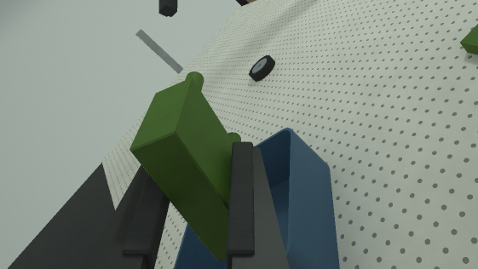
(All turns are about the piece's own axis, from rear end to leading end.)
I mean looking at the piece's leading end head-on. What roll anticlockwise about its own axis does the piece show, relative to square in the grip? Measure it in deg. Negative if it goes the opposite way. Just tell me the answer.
-26

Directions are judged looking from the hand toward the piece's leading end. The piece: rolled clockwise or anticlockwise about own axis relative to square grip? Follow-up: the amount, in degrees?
Anticlockwise, 26°

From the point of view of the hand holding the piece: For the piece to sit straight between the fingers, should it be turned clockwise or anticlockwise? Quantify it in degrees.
Clockwise, 26°

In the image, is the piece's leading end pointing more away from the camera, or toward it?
Away
